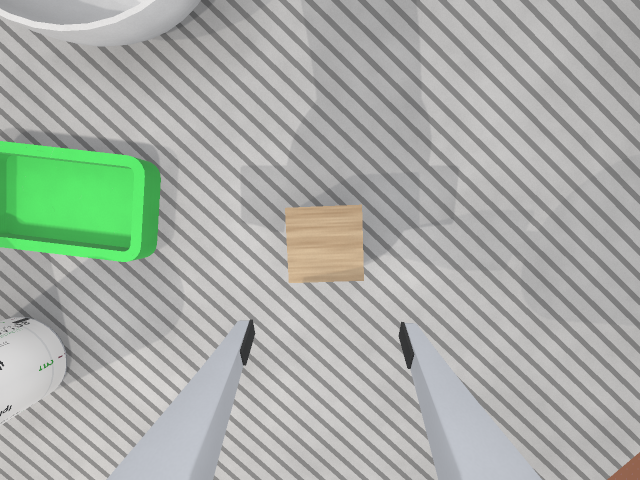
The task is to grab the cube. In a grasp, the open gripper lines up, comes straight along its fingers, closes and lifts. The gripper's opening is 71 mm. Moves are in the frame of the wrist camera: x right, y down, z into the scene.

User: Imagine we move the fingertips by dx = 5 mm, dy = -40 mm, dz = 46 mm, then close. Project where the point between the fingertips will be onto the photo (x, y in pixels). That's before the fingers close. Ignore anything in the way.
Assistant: (331, 243)

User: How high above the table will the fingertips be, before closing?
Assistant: 20 mm

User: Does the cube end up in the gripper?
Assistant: Yes
